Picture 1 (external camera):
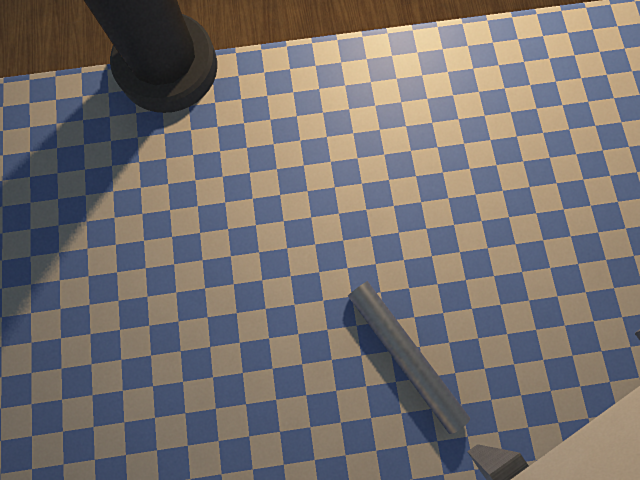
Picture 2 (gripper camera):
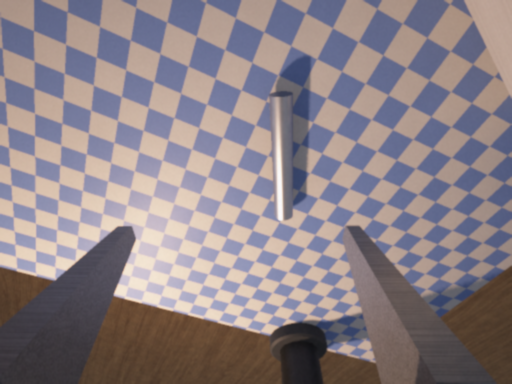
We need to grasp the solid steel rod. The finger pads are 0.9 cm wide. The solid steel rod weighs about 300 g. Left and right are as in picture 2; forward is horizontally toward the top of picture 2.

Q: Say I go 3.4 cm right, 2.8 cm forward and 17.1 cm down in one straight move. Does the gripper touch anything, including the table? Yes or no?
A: Yes
